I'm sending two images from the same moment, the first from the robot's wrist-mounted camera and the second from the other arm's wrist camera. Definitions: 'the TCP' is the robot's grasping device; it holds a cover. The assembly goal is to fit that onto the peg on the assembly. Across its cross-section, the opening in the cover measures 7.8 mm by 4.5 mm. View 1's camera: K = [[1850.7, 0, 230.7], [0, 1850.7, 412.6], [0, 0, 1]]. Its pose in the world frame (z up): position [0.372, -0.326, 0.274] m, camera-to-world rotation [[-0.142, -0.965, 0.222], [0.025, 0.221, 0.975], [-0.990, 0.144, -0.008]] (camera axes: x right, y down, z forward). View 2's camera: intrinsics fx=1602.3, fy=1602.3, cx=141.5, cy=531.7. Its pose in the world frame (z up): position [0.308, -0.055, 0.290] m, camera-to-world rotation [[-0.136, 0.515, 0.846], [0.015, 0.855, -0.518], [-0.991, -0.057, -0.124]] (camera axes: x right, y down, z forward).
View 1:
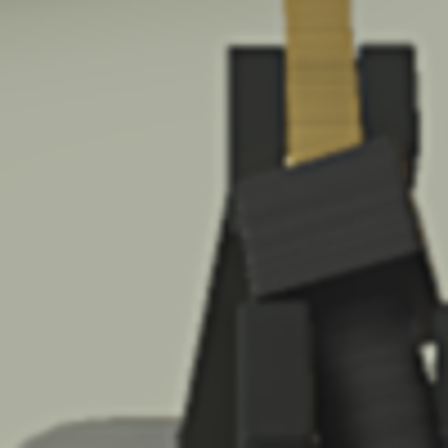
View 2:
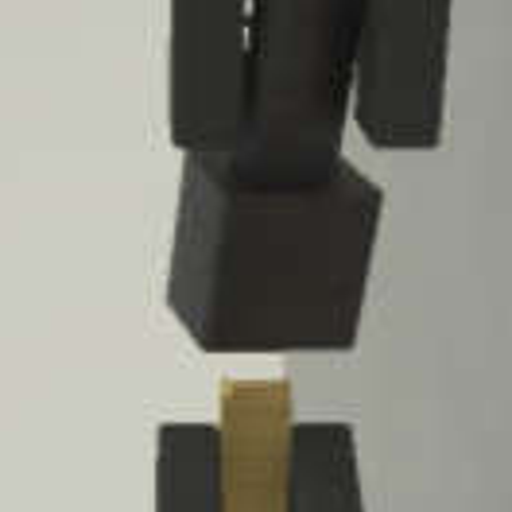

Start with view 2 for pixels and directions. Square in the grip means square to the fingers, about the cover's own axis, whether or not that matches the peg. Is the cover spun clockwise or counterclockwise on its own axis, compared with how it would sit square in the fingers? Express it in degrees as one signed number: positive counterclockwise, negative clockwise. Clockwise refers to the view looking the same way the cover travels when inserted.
16

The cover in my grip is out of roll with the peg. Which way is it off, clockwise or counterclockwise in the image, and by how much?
Counterclockwise, by 16°.

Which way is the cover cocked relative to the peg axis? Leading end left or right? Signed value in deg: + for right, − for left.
-6

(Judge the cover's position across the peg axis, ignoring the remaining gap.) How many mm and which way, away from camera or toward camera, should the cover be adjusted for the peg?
1.8 mm toward the camera.

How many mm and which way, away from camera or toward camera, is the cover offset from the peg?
1.8 mm away from the camera.

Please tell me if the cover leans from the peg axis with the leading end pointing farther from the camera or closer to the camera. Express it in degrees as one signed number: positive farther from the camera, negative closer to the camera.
0

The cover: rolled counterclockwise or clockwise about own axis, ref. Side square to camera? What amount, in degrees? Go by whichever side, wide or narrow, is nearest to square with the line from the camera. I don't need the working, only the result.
counterclockwise, 23°
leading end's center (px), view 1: (329, 202)
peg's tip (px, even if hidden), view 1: (325, 178)
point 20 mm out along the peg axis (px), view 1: (333, 321)
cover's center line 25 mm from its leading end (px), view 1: (370, 393)
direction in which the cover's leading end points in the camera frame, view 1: [-0.11, -0.75, 0.65]
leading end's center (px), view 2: (258, 326)
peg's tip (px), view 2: (256, 383)
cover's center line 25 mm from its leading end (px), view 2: (298, 74)
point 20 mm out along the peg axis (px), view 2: (263, 189)
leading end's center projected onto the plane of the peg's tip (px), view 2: (256, 376)
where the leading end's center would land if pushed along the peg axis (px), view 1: (327, 164)
